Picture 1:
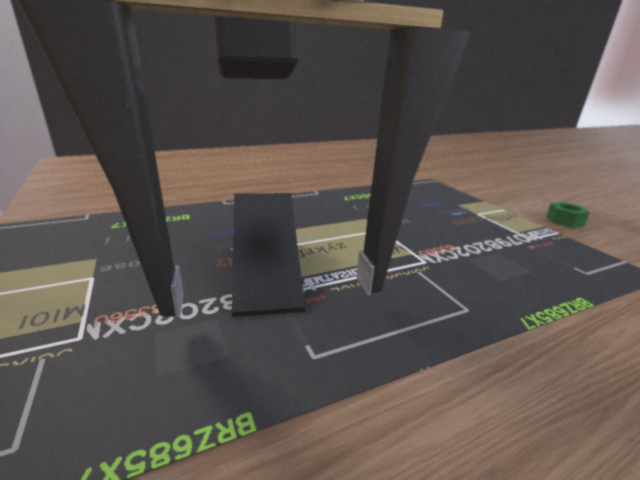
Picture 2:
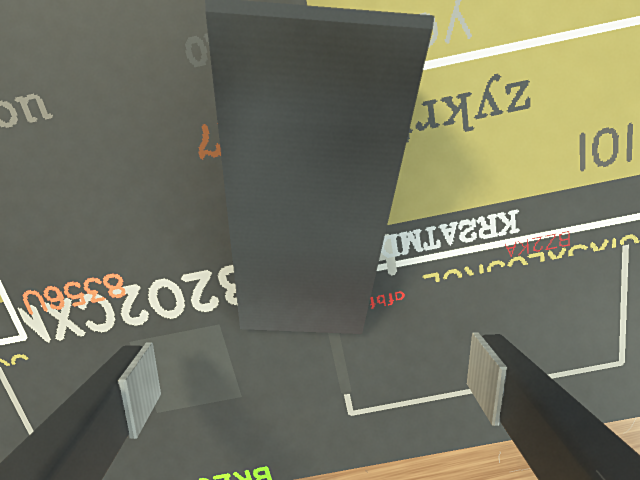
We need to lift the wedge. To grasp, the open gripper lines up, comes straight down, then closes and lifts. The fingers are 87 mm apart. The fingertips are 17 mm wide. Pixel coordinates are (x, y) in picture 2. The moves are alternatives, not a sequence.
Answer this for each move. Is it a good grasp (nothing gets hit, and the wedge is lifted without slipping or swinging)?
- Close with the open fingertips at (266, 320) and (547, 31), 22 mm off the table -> No
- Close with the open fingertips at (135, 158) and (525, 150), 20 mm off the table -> Yes
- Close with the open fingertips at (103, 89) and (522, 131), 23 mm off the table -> Yes
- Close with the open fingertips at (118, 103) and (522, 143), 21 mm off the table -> Yes
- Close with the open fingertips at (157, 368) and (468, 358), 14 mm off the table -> No
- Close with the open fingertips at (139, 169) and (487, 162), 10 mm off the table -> Yes
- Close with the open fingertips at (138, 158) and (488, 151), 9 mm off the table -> Yes
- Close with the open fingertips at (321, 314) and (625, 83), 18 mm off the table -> No
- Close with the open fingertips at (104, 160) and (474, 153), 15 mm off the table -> Yes
